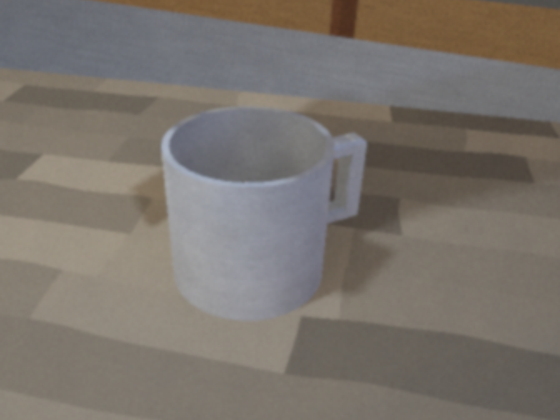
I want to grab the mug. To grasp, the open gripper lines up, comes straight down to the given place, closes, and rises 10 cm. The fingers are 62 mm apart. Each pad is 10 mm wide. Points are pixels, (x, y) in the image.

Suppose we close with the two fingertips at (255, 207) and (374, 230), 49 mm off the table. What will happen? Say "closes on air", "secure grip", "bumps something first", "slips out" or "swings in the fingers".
secure grip
